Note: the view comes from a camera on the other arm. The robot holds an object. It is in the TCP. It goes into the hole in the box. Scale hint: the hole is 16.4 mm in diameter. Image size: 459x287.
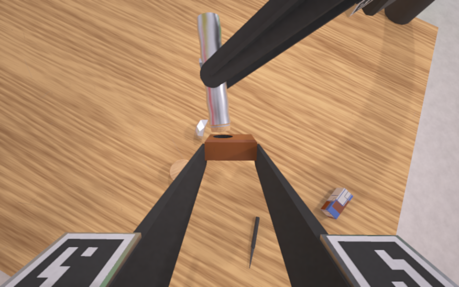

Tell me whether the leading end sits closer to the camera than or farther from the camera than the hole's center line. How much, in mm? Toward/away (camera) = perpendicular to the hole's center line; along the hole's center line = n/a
Unclear from this view: probably between 13.0 mm closer and 6.0 mm farther. I'd look again from closer, or from another side.
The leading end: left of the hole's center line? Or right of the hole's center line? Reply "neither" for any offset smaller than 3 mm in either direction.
neither
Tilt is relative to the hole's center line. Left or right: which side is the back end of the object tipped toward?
Left
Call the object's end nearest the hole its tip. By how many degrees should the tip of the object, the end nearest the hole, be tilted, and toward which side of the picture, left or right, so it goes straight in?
6.0° to the left
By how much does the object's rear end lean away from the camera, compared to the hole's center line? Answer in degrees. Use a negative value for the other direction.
1.3
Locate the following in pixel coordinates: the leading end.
(220, 130)
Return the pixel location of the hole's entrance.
(223, 136)
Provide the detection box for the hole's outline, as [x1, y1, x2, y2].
[213, 134, 232, 138]
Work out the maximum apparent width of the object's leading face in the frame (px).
18
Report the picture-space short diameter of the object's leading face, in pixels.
2
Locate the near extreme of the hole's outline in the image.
(223, 138)
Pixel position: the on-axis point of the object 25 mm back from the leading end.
(217, 99)
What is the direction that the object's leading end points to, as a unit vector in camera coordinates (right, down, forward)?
[0.10, 0.97, 0.20]
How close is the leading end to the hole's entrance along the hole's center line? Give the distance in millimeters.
4.9 mm
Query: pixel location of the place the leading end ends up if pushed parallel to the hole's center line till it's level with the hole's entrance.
(220, 136)
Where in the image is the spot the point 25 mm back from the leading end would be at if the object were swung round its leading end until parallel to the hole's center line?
(220, 98)
